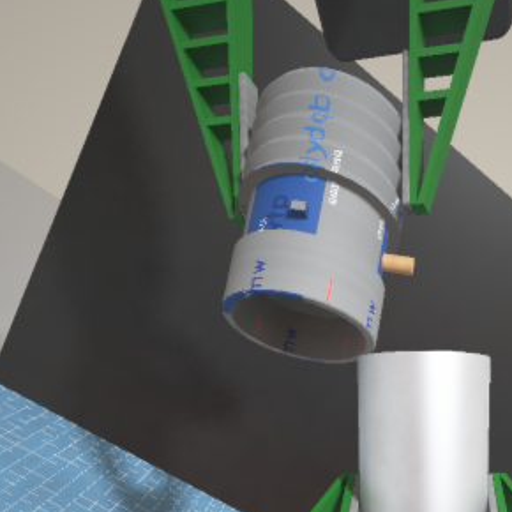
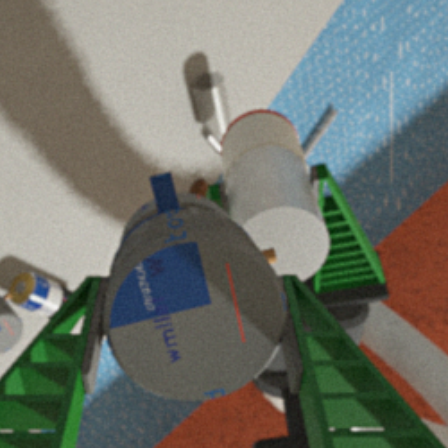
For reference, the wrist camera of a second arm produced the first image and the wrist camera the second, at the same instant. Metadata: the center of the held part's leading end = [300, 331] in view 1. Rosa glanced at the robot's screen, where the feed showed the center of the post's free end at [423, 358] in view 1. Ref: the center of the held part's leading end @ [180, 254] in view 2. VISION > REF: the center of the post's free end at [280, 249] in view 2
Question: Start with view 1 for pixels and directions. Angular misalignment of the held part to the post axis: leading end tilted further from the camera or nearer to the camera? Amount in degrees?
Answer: nearer, 16 degrees
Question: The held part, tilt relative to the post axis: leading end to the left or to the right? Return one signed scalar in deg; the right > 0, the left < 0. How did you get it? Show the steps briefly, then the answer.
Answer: Leading end at [300, 331]
30 mm back along its center line: [325, 201]
If it were straight, that would be at [294, 176]
The difference has a component of 26.4 px to the right
At about 4.87 px/mm, that's 26.4 / 4.87 = 5.4 mm
Its rear end leans asin(5.4 / 30) = 10° that way, so its leading end points to the left
Answer: -10
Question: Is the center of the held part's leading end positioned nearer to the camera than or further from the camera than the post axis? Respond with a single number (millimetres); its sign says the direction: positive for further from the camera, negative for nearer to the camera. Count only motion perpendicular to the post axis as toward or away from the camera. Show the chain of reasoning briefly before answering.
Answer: View 1: leading end at [300, 331], post at [423, 358]
View 2: leading end at [180, 254], post at [280, 249]
Let g be the gap along the axis, d the offset away from view 1's camera, and s the offset to the right in view 1
s ≈ -24.8 mm
In view 1 it looks 5.5 mm out along the axis: 1.0 g - 0.1 d - 0.01 s = 5.5
In view 2 it looks -4.5 mm out along the axis: 0.58 g - 0.81 d - 0.04 s = -4.5
Solving: g = 6.4 mm, d = 11.4 mm
Answer: 11.4
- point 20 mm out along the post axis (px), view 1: [423, 250]
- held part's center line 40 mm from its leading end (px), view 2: [194, 312]
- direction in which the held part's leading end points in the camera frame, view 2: [-0.10, -0.39, 0.91]
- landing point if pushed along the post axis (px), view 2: [180, 240]
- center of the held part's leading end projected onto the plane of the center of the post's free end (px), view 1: [301, 362]
